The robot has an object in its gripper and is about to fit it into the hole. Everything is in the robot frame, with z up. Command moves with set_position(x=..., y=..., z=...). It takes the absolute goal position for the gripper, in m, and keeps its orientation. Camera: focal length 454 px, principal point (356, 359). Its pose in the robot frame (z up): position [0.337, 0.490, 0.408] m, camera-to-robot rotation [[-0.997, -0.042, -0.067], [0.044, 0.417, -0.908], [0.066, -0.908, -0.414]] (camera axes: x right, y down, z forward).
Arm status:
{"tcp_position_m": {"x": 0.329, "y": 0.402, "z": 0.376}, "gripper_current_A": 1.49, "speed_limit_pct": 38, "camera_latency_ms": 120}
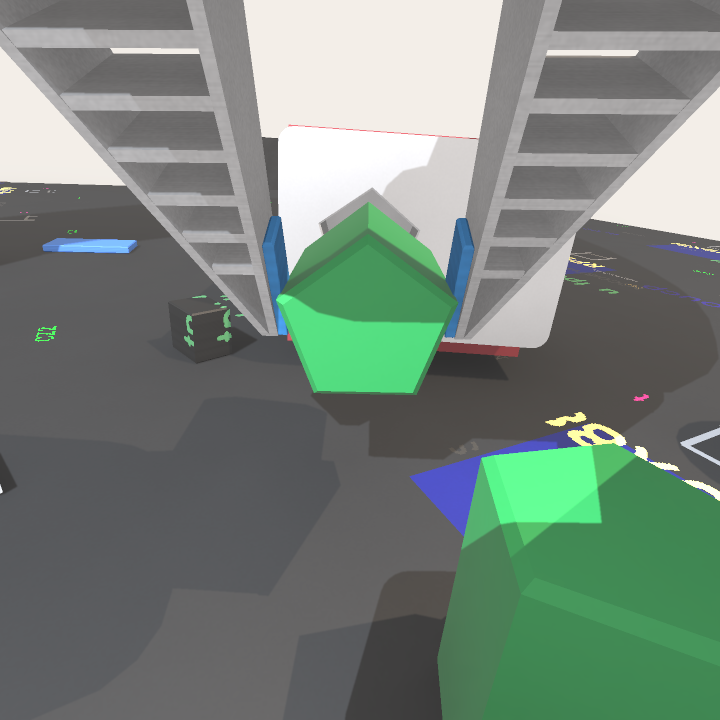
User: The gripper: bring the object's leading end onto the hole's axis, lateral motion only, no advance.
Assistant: set_position(x=0.329, y=0.402, z=0.376)
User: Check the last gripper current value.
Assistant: 1.49 A
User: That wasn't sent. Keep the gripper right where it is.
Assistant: set_position(x=0.329, y=0.402, z=0.376)
